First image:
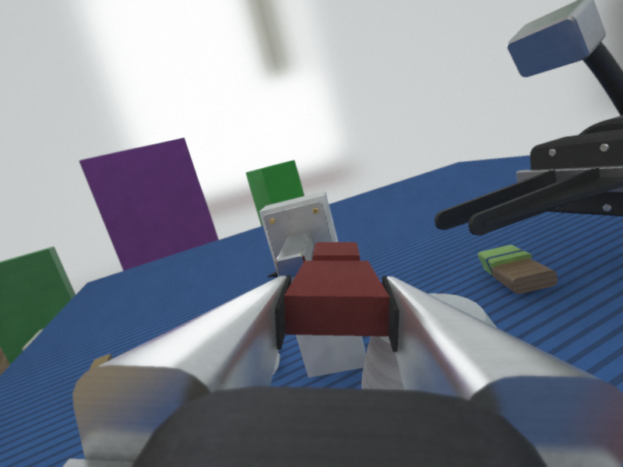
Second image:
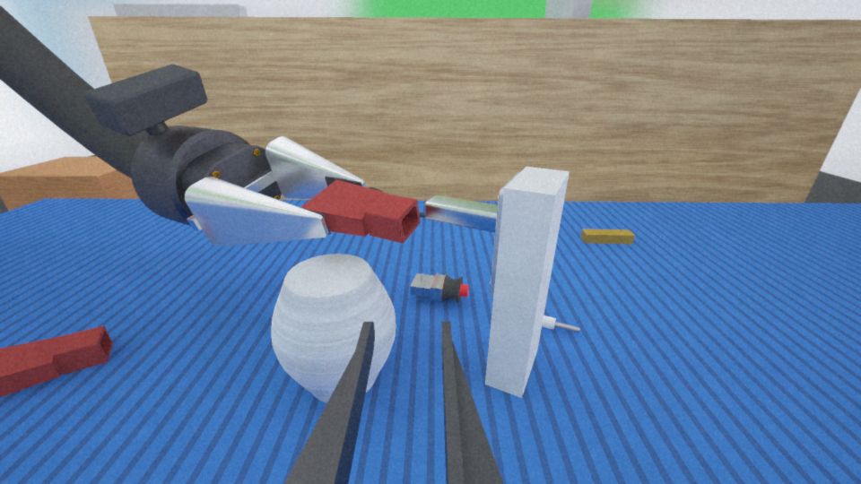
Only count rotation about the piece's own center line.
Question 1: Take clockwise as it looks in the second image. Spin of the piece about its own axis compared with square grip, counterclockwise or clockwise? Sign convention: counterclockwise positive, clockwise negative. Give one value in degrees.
0
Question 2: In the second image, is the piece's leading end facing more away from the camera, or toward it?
toward
